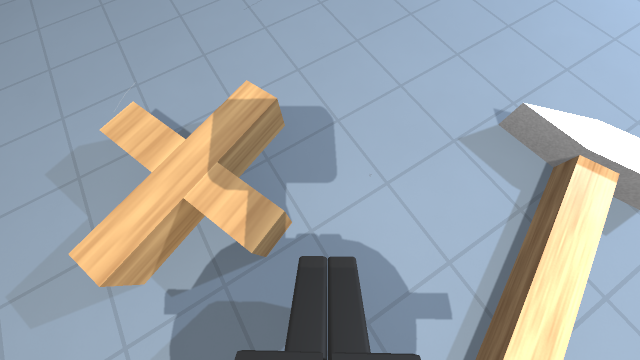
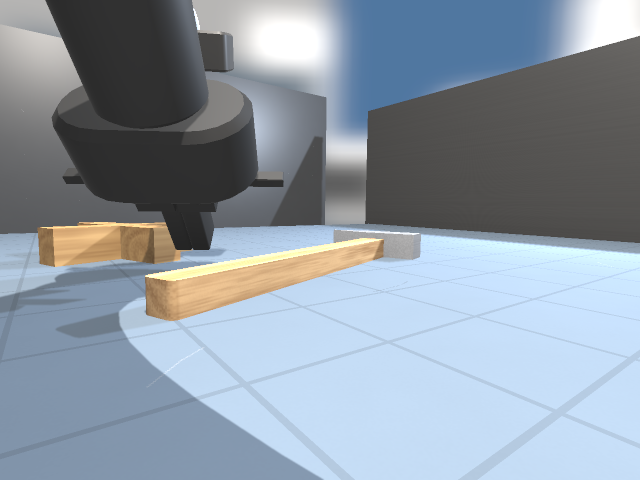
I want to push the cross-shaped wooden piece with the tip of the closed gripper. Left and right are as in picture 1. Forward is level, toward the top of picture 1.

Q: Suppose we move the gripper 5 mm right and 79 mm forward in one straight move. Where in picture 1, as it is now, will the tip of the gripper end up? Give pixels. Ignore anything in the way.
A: (335, 121)

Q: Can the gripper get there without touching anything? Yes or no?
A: Yes

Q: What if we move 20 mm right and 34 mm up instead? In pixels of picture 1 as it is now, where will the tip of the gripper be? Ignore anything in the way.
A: (395, 275)

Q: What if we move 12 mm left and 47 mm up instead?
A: (278, 276)

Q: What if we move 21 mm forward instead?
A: (326, 225)
